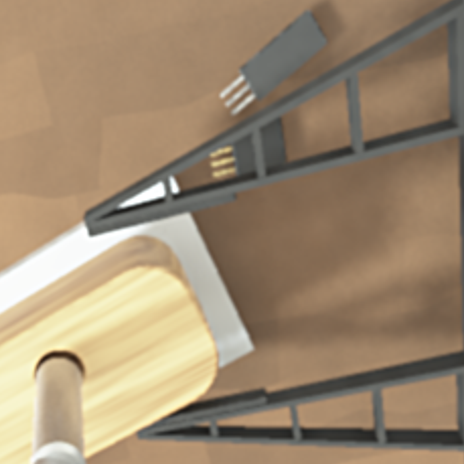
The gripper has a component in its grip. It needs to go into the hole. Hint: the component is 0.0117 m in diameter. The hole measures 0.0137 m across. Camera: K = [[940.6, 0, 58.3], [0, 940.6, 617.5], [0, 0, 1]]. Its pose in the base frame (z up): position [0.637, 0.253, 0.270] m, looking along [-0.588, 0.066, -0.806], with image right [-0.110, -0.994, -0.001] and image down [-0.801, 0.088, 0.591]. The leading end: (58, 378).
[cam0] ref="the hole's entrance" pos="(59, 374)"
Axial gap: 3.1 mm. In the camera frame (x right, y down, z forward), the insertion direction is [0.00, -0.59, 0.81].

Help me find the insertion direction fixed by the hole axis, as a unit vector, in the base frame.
[0.00, 0.00, -1.00]

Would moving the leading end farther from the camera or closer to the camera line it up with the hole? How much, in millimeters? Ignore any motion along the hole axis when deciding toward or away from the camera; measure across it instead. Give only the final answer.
0 mm
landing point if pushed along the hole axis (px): (58, 373)
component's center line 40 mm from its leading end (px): (58, 448)

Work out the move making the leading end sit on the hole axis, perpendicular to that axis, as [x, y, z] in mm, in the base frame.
[-0.3, -0.3, 0.0]

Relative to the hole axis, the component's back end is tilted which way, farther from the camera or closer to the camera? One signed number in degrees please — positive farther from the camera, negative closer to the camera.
0
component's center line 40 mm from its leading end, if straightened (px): (58, 448)
